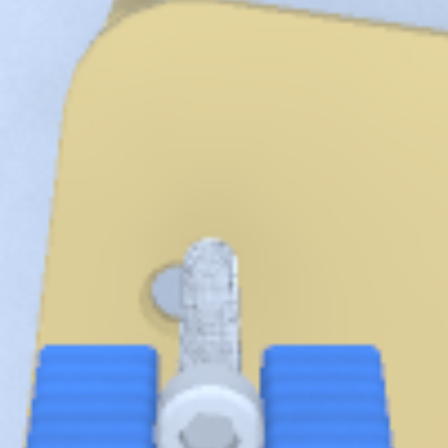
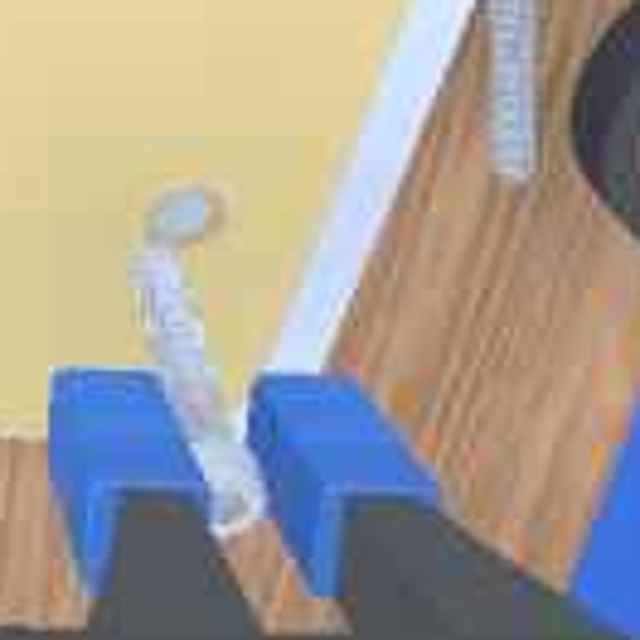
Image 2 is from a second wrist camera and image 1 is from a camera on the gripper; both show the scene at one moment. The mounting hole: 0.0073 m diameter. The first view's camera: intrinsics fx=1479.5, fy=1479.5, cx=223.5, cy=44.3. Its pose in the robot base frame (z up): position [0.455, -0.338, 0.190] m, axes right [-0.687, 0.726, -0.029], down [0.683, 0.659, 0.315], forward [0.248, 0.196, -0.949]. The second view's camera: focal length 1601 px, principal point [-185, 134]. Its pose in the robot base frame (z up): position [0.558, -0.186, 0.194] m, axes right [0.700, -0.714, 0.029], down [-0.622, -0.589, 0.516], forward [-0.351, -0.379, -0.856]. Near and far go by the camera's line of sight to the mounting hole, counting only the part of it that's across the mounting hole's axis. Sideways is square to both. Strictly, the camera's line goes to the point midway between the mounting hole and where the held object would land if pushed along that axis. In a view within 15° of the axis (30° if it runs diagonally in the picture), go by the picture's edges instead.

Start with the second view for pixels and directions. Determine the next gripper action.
Swing the grasped bolt's tail end 3.4° right and 2.4° closer to the camera, pivoting on its tip. Move the grasped bolt 4.7 mm right and 3.2 mm closer to the camera. Then push it straight in.
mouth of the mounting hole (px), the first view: [183, 300]
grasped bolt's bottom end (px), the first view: [210, 262]
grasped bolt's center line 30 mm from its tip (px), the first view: [209, 396]
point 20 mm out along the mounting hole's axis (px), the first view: [171, 399]
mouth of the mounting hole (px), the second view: [186, 225]
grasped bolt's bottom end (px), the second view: [155, 261]
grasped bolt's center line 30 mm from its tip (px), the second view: [205, 452]
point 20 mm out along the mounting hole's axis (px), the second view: [231, 334]
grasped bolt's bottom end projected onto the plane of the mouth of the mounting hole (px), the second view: [155, 260]
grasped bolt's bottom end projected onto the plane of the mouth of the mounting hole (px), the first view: [210, 261]
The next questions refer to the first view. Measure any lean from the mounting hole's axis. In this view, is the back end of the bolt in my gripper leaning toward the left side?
No
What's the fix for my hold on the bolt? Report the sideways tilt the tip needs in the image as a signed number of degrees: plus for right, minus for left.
1.8°
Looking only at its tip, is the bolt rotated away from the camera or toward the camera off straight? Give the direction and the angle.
Away from the camera, 3.7°
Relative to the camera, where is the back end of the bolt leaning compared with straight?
Toward the camera
